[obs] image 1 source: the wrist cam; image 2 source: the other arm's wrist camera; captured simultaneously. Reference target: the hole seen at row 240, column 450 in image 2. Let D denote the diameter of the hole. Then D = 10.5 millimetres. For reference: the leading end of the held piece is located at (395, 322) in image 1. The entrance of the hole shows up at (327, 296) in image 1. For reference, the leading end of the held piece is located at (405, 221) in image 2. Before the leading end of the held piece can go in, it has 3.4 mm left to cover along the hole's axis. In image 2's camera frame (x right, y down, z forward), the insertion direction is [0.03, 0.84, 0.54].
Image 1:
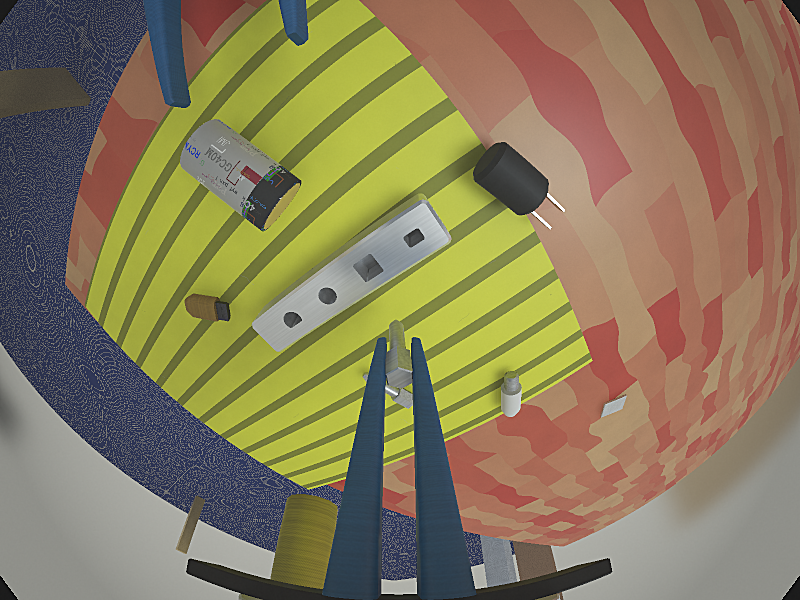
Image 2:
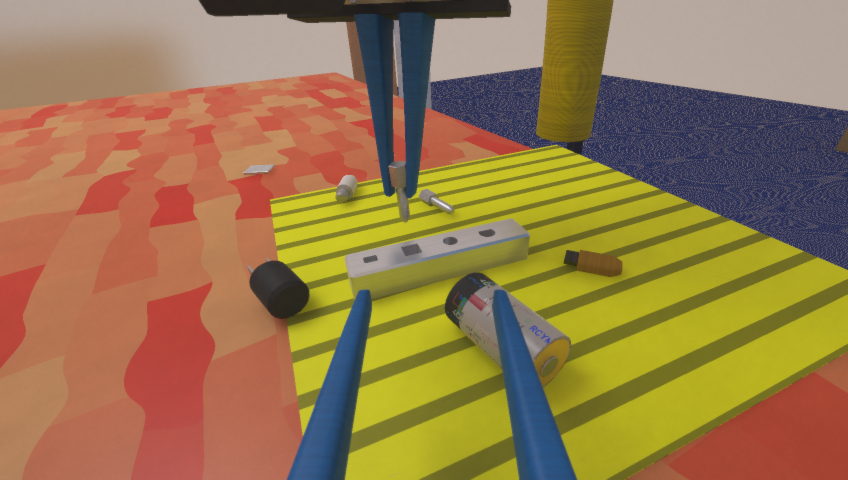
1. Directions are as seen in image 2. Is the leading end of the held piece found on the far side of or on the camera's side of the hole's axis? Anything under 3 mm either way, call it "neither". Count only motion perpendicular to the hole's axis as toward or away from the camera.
Far side

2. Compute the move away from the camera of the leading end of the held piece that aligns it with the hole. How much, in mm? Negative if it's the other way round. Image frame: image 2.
-24.8

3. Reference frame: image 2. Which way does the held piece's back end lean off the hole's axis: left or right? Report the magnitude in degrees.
3° left

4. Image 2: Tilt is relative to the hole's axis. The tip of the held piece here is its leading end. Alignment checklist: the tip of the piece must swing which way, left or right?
left

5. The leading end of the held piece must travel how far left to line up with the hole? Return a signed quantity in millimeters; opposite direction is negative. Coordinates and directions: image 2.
-31.5

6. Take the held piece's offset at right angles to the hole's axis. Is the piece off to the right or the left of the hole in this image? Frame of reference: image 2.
The left
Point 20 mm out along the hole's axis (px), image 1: (319, 315)
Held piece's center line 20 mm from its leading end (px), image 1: (397, 344)
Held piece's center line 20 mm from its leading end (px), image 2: (402, 197)
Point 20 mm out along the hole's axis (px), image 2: (450, 215)
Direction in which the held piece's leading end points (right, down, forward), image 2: [0.08, 0.85, 0.53]
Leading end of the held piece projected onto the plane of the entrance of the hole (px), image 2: (405, 225)
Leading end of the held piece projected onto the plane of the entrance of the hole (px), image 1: (395, 318)

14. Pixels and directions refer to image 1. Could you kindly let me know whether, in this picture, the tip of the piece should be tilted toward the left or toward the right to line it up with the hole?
The tip should be tilted toward the right.

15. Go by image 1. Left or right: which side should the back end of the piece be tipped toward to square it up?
Left

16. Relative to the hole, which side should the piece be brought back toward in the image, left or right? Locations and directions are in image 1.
Left
